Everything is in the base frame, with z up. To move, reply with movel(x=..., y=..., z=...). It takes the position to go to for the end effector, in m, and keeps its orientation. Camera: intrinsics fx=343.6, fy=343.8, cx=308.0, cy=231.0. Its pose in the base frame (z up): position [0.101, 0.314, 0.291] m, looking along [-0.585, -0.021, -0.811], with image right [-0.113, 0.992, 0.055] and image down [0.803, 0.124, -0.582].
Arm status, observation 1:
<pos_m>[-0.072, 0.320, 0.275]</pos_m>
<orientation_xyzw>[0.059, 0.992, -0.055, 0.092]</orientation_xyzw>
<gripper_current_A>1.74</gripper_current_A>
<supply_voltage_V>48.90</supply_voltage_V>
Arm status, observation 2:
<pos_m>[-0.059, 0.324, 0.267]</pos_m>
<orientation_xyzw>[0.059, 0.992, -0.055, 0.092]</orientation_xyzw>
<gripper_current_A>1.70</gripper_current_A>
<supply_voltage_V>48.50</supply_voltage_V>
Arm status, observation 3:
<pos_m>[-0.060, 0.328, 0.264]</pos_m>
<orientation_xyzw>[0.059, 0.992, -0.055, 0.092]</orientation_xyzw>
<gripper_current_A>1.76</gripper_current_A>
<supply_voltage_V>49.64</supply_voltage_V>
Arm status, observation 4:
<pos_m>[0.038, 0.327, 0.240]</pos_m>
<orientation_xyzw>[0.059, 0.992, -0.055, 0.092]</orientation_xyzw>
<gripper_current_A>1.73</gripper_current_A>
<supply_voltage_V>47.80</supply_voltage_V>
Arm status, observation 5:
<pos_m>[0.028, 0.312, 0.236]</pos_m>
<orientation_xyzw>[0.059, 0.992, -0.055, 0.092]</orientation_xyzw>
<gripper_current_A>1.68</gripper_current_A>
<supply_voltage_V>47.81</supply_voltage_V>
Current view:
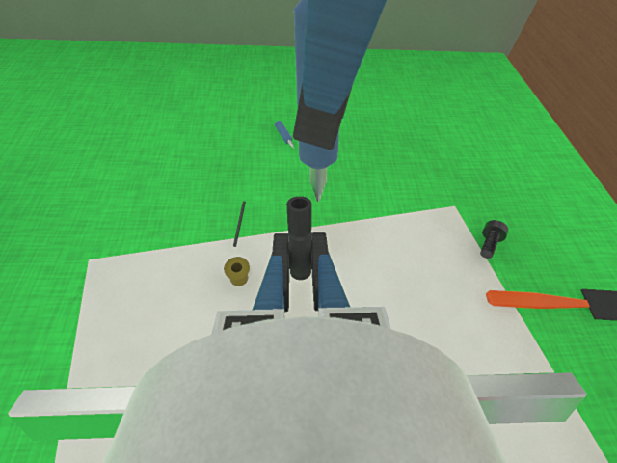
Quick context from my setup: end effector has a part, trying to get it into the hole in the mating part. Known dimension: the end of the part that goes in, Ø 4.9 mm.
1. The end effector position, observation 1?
[-0.072, 0.320, 0.275]

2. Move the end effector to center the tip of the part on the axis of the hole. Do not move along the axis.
movel(x=0.028, y=0.306, z=0.235)

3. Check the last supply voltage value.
47.81 V
